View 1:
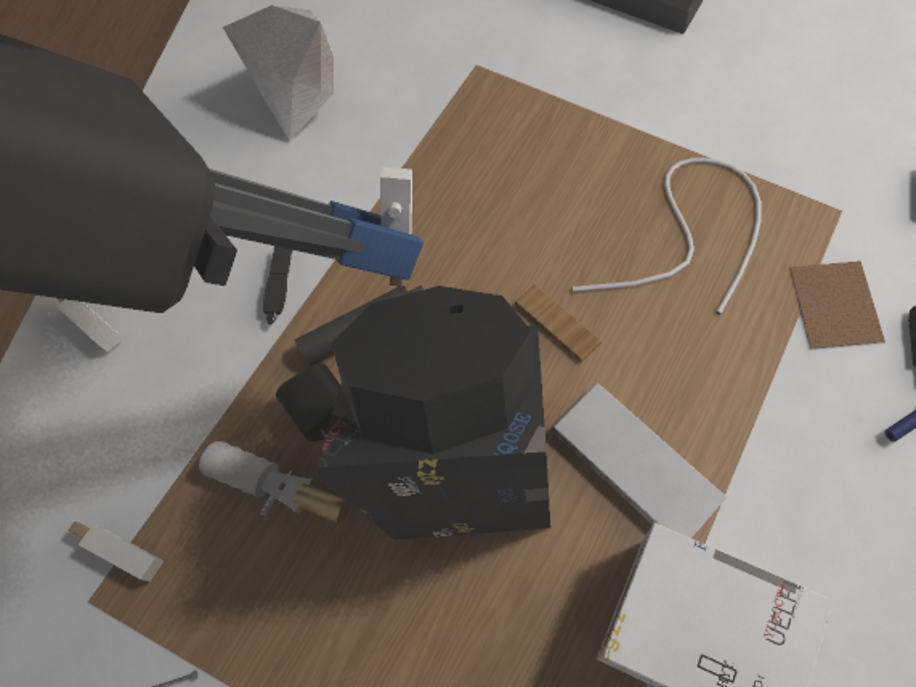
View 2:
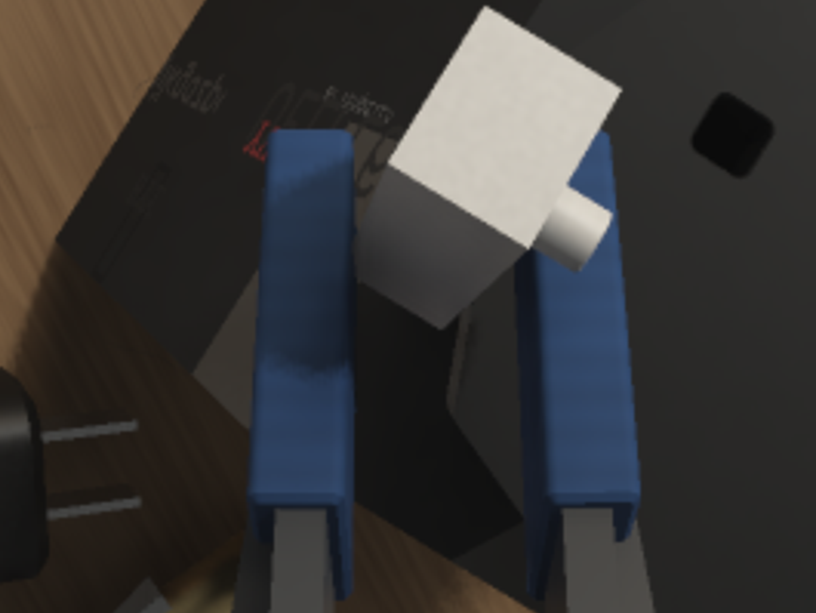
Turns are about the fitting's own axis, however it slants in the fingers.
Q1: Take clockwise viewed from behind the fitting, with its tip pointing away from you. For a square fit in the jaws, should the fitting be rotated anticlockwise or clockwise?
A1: anticlockwise
